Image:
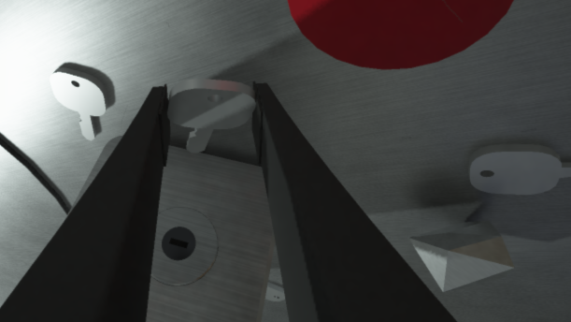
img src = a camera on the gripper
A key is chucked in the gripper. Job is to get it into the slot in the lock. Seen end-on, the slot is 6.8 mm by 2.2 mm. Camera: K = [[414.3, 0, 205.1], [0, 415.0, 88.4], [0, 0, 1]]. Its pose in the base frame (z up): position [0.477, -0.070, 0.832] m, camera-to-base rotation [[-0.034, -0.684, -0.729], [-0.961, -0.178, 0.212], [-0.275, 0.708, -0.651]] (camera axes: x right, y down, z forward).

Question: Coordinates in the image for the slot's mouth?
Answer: [178, 243]

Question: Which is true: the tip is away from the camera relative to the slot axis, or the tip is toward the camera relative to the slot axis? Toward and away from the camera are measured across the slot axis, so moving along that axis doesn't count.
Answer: Away

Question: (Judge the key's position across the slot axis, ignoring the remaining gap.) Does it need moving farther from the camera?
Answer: No.

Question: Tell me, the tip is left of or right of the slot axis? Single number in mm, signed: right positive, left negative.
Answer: 8.3

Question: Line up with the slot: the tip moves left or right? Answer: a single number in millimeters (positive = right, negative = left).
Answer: -8.3

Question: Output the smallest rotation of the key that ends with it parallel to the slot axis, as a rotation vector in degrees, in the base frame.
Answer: [0, 9, 13]

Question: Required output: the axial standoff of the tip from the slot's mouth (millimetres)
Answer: 26.6 mm

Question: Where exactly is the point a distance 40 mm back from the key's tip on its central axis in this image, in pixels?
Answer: [214, 95]

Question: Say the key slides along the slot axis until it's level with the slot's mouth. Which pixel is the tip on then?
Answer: [195, 188]

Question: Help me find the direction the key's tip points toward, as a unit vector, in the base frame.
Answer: [-0.96, 0.25, -0.16]

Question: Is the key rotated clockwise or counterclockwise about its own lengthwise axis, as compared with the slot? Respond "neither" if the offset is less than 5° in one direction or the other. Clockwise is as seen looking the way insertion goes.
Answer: Counterclockwise

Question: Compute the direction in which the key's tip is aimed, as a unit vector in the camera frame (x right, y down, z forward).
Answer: [-0.16, 0.50, 0.85]

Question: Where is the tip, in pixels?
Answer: [193, 150]

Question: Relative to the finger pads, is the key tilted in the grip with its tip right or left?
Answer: Left

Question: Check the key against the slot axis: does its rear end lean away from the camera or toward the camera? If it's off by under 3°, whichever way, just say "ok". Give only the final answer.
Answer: Toward

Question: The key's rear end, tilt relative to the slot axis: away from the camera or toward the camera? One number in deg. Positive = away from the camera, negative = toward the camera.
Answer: -13.5

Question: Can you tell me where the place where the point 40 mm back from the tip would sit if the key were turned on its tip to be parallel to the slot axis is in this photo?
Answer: [189, 69]

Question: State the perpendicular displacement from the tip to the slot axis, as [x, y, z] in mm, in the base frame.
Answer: [0.0, -0.4, 22.8]

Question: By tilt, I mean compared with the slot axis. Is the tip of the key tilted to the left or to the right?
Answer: The tip is tilted to the left.

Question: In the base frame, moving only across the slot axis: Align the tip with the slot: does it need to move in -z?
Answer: No
